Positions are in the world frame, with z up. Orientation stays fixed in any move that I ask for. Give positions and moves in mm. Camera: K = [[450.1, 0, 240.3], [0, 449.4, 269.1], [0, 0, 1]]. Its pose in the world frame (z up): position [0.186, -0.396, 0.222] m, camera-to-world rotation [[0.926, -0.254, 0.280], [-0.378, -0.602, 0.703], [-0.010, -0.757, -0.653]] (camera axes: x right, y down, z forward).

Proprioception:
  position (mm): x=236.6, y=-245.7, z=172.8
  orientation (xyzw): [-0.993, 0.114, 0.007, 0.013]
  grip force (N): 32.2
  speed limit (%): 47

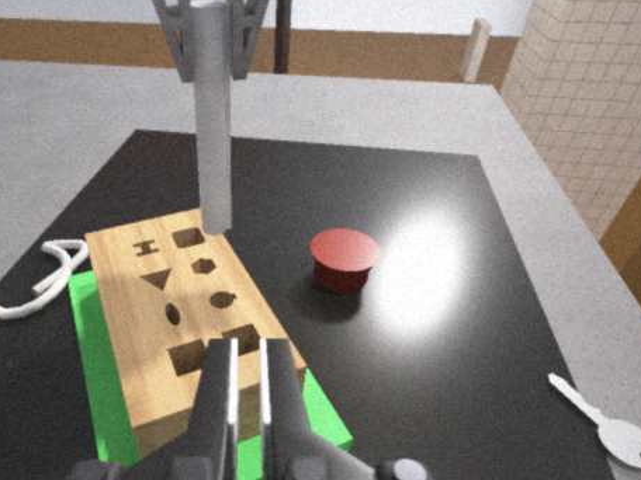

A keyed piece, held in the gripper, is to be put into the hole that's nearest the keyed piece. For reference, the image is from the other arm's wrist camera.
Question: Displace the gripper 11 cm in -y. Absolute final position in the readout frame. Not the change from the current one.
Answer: x=236.6, y=-355.7, z=172.8
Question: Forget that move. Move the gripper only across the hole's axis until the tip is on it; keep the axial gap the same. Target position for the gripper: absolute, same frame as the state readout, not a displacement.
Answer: x=238.6, y=-244.6, z=172.8
